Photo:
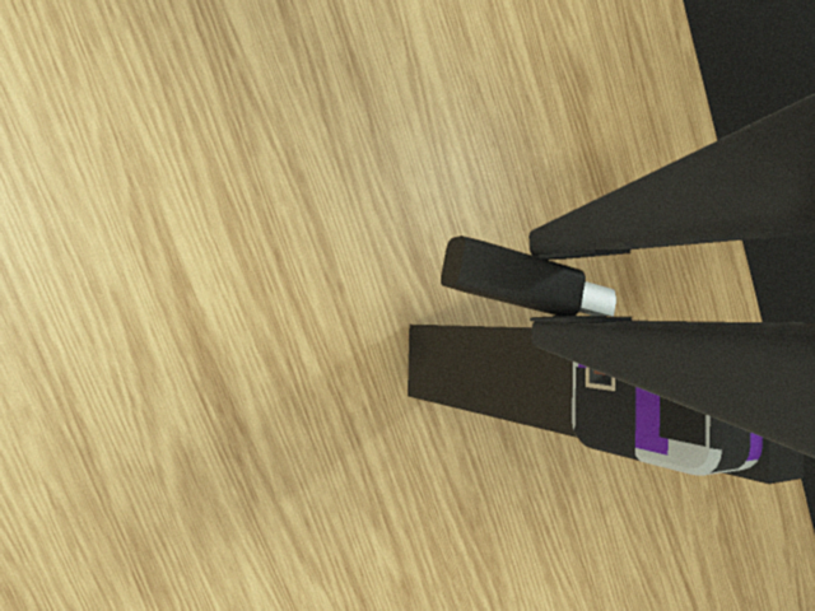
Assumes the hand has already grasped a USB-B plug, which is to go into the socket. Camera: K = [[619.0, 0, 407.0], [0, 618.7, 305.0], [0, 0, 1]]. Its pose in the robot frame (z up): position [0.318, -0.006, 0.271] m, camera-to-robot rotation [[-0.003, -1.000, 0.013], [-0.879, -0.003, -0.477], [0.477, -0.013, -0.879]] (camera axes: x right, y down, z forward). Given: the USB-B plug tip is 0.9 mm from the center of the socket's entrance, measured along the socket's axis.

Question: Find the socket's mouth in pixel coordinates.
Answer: (600, 370)

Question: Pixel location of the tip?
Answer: (605, 303)

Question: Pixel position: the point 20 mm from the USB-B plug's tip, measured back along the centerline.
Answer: (548, 287)

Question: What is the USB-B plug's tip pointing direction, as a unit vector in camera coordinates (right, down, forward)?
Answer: [0.89, 0.21, 0.41]

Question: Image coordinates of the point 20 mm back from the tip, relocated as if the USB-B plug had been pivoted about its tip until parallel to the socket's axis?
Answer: (550, 300)

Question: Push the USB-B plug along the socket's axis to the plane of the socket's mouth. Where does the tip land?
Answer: (608, 303)

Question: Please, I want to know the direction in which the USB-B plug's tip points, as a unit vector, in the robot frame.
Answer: [-0.20, -0.98, 0.07]

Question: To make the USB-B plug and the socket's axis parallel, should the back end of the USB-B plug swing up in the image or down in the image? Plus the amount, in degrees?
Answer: 10° down

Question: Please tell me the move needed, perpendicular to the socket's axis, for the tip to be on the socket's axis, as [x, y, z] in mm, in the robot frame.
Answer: [-18.9, 0.6, -2.6]

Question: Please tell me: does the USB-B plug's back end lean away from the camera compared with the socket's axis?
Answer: yes

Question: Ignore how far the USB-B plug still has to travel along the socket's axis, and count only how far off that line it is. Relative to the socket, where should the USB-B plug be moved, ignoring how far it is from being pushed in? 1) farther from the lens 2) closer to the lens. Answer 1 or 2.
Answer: 1

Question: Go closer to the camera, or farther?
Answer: Farther.

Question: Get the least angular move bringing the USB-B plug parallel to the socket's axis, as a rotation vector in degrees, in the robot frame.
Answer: [4, 0, 10]

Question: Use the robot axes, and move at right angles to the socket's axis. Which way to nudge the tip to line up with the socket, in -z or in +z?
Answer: -z
